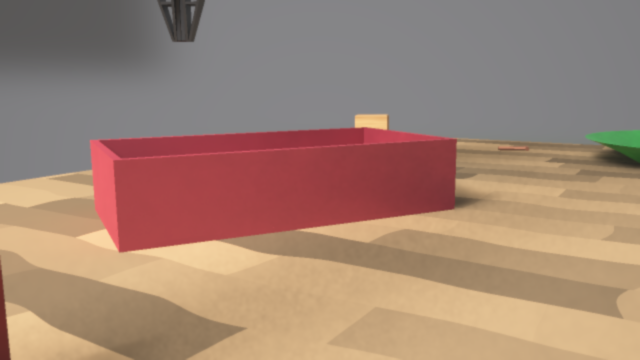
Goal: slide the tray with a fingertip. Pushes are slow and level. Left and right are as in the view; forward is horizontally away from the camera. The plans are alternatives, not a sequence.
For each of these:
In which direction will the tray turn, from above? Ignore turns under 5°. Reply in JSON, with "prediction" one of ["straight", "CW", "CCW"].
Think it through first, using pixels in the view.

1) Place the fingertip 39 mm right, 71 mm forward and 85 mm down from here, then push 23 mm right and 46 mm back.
Center of mass: (272, 186)
Path: (263, 165) to (292, 175)
Looking along the push, its line passes 23 mm left of the center of mass.
Pushing on the left turns it clockwise.
Answer: {"prediction": "CW"}

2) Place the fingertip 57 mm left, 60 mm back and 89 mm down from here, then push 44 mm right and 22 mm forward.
Center of mass: (272, 186)
Path: (53, 211) to (149, 202)
The line of the push goes through the center of mass.
That leaves almost no lever to turn it.
Answer: {"prediction": "straight"}
